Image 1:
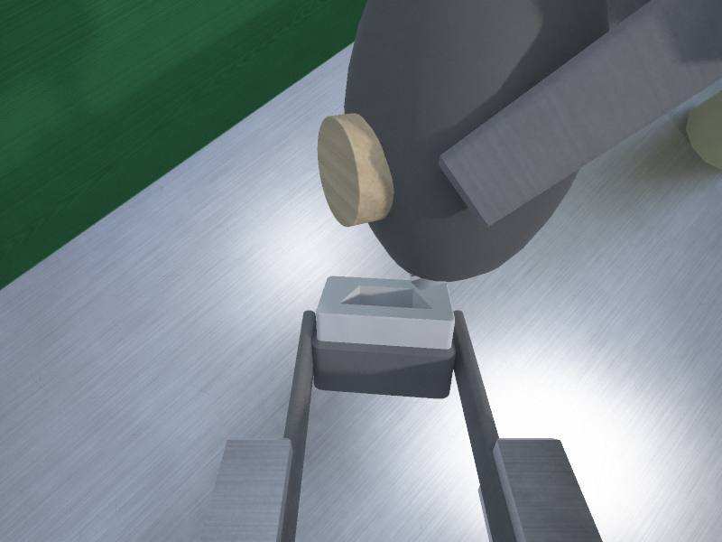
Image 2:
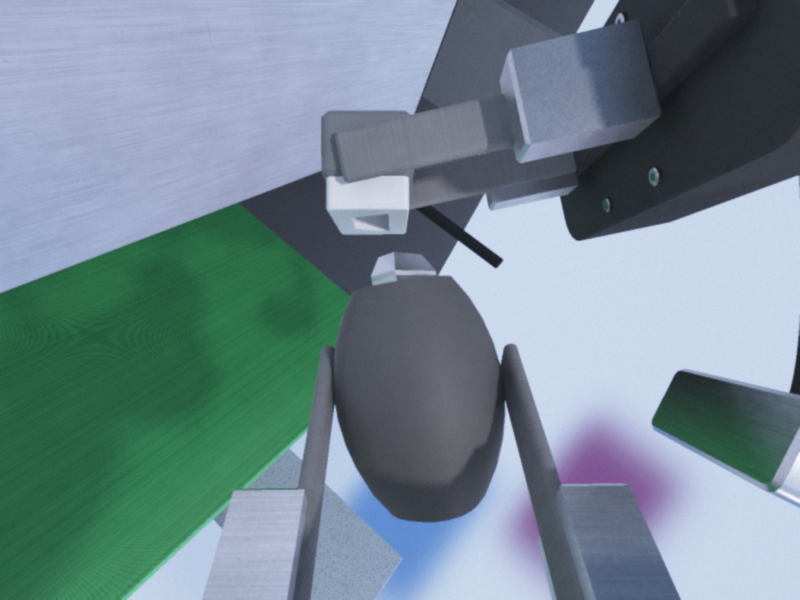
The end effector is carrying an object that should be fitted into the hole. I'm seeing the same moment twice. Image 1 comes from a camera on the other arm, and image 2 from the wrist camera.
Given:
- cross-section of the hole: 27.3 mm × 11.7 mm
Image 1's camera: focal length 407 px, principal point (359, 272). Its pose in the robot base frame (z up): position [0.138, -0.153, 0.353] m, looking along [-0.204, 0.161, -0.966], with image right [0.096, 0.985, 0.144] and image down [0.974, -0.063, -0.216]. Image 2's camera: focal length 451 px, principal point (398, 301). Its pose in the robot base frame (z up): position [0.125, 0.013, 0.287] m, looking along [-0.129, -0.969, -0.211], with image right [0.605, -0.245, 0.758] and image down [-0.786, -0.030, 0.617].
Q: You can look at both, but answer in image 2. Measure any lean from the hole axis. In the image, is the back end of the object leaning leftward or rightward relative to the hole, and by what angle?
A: Rightward, 9°

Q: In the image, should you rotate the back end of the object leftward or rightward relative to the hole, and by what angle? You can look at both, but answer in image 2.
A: Leftward, 9°

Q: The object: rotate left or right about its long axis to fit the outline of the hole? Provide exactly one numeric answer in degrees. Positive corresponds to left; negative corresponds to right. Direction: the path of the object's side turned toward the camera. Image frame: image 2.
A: -30

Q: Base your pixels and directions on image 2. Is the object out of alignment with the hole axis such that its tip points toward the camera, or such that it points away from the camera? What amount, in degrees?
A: 0°

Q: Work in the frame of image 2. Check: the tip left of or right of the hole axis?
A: right

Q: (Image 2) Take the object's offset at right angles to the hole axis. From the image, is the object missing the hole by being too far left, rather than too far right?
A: No

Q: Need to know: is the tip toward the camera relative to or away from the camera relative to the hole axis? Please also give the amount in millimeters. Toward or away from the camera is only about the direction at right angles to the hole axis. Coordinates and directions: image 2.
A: toward, 14.5 mm

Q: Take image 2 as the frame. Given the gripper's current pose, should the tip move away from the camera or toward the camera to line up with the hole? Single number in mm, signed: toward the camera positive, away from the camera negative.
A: -14.5
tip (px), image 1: (440, 274)
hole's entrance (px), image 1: (385, 296)
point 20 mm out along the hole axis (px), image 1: (389, 234)
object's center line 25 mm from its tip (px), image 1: (453, 187)
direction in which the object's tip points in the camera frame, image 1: [-0.01, 0.81, 0.58]
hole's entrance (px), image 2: (371, 223)
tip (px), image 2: (398, 255)
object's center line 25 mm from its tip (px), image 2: (412, 339)
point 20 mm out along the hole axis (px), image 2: (371, 284)
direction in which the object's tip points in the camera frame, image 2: [-0.16, -0.99, 0.03]
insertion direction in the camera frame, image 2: [-0.01, -1.00, 0.03]
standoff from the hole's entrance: 12.6 mm
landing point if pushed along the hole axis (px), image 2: (397, 213)
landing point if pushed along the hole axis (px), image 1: (435, 314)
